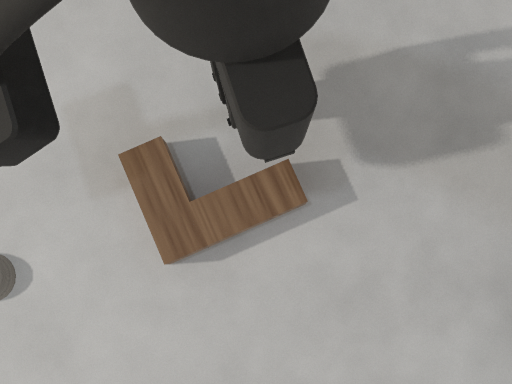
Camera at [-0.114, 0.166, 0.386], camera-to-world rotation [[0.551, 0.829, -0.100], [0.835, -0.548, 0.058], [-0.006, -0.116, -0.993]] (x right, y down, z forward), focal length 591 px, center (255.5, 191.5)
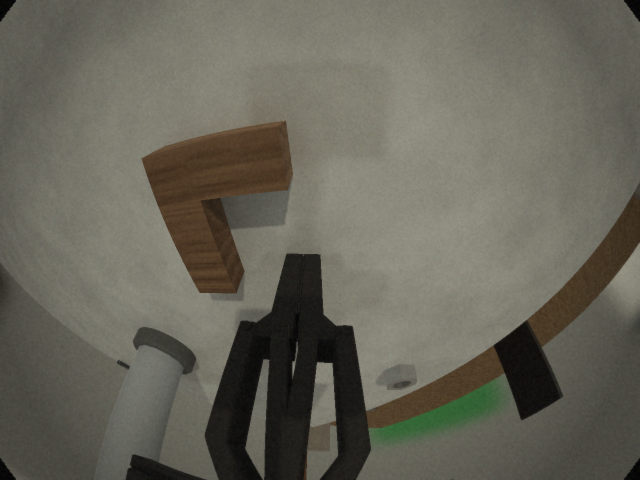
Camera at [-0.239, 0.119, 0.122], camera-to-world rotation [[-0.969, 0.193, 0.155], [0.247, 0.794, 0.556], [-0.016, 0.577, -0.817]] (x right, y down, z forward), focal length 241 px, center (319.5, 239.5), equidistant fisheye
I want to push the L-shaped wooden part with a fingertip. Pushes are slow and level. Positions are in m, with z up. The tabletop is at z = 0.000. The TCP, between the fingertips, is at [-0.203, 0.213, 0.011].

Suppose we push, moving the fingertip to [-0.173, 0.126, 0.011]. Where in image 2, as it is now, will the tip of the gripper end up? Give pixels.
[199, 149]

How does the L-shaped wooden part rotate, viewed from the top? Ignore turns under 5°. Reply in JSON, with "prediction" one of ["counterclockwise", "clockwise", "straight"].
{"prediction": "counterclockwise"}
